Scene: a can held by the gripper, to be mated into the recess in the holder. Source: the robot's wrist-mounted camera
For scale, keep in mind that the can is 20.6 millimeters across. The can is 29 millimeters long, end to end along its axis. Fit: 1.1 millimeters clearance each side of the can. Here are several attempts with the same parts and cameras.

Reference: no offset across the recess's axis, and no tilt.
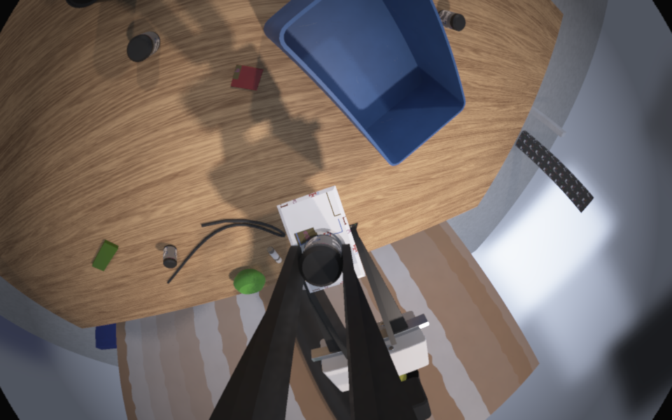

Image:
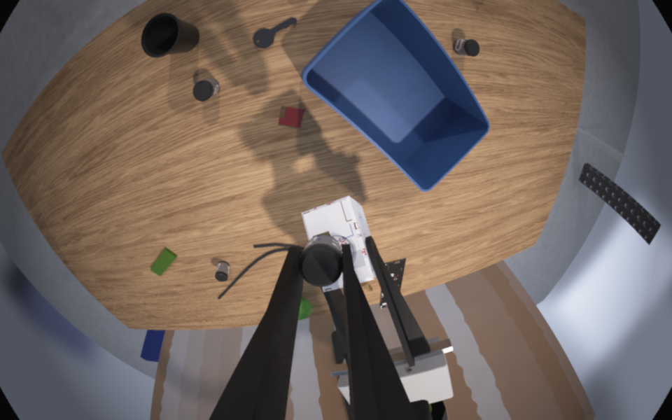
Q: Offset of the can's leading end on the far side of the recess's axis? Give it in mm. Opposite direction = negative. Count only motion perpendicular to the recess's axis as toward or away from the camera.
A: 1.6
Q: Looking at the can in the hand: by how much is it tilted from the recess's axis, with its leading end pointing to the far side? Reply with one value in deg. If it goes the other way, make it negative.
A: 14
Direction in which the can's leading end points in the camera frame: [0.00, -0.10, 0.99]
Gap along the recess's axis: 19.0 mm

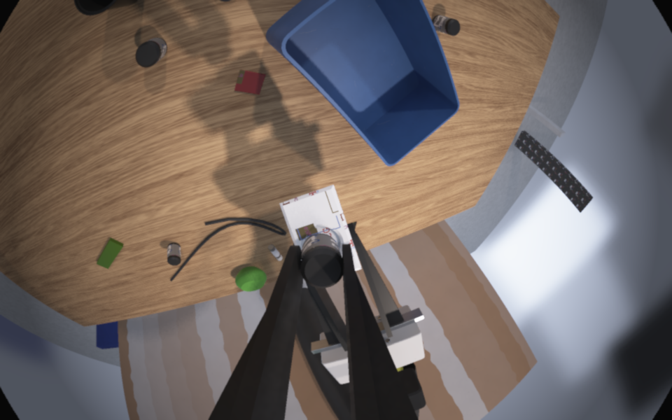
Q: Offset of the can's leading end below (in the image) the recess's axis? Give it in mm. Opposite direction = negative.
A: -0.5
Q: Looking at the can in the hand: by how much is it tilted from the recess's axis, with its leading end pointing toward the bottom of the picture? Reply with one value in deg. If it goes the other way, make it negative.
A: -5
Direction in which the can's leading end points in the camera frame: [-0.11, -0.18, 0.98]
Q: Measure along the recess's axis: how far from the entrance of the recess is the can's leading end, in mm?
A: Hard to tell from nearly end-on: about 1 to 16 mm. A look from the side would help.

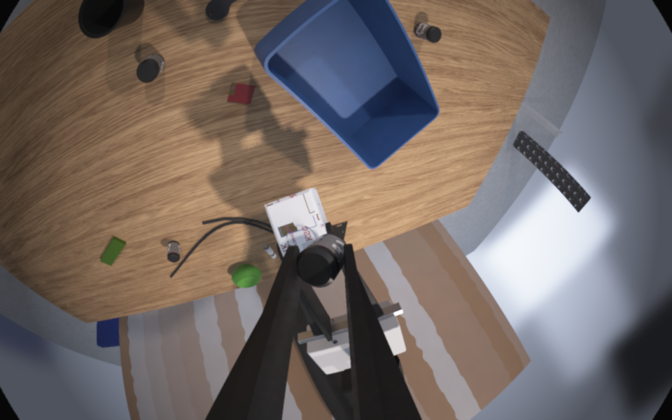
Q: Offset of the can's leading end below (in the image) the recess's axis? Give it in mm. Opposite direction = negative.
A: -2.7
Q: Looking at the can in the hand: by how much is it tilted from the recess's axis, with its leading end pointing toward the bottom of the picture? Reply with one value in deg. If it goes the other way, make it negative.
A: -4
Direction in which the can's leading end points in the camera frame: [0.26, -0.16, 0.95]
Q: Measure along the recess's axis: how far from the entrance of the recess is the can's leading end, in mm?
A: Hard to tell at this size: about 18 to 36 mm. A closer look would settle it.

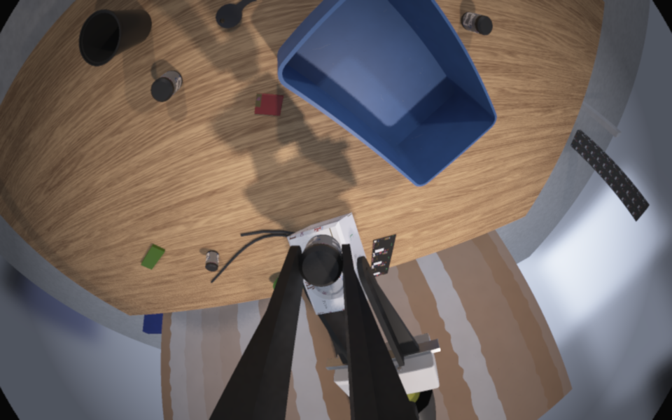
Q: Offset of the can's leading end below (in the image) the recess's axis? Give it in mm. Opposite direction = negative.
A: -21.1
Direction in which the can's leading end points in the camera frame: [0.00, -0.10, 0.99]
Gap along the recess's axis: 6.5 mm

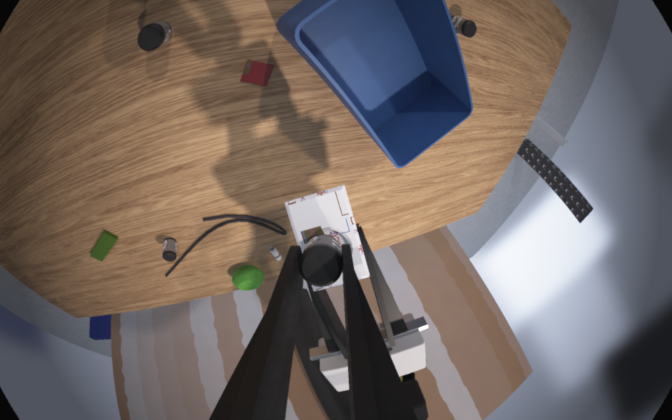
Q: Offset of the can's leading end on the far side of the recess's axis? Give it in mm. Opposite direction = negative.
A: 1.1
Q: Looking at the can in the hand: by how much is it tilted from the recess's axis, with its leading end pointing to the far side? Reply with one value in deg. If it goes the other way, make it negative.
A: 0
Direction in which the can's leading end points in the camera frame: [0.00, -0.10, 0.99]
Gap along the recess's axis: 0.1 mm

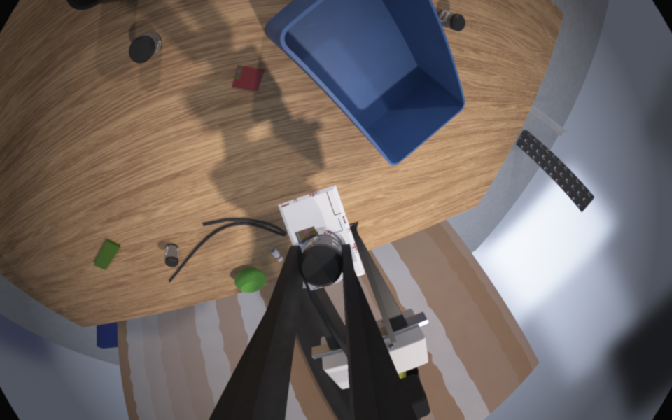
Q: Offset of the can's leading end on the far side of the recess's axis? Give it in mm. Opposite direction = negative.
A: 0.1
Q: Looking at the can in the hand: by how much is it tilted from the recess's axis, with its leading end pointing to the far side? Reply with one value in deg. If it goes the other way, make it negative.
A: 0
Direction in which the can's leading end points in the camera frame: [0.00, -0.11, 0.99]
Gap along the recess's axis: 2.8 mm

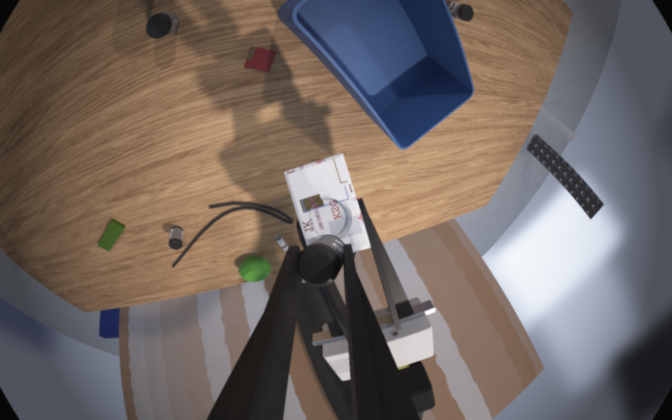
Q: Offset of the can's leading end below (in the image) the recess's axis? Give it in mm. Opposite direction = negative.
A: 18.7
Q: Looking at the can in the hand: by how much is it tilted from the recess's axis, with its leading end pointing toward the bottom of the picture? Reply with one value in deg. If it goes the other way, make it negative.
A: 0
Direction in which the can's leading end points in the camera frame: [0.19, -0.09, 0.98]
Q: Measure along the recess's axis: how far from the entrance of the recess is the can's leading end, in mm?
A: Hard to tell from nearly end-on: about 0 to 6 mm. A look from the side would help.
